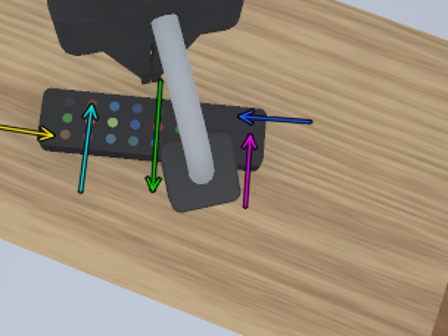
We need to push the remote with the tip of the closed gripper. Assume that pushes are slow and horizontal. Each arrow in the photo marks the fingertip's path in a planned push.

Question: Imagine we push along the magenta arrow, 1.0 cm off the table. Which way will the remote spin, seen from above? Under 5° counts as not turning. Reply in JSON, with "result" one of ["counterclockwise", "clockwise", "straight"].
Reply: {"result": "counterclockwise"}
